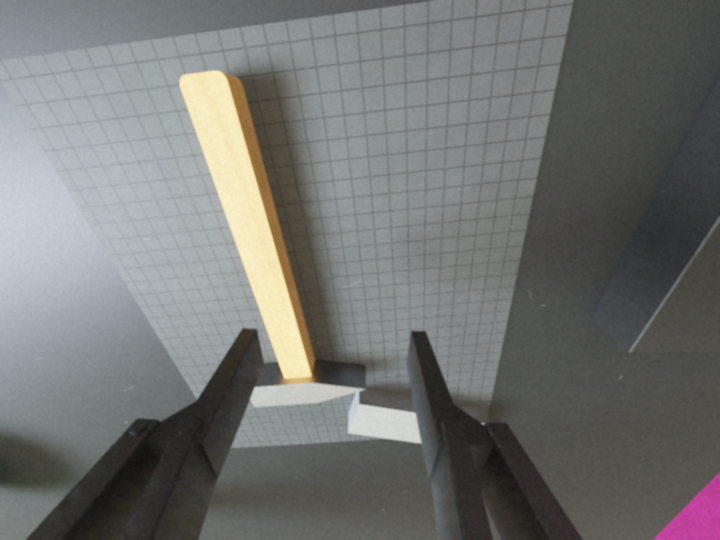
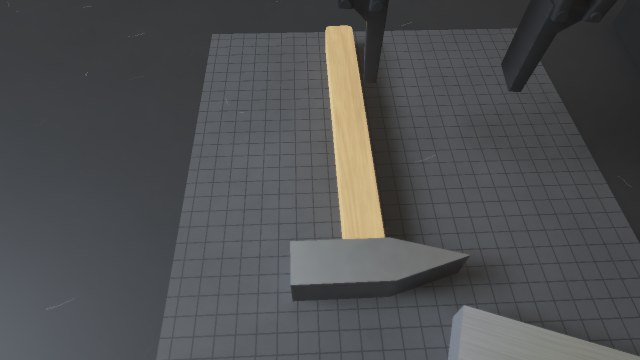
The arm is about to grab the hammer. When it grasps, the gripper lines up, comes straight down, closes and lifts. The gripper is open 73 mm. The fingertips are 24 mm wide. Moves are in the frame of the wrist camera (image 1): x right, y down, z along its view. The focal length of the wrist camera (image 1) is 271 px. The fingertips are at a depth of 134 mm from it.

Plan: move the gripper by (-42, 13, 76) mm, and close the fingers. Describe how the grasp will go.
It's held firmly, and lifts cleanly.

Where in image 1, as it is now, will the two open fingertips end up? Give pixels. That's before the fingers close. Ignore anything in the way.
(241, 335) and (336, 336)

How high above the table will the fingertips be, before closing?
10 mm
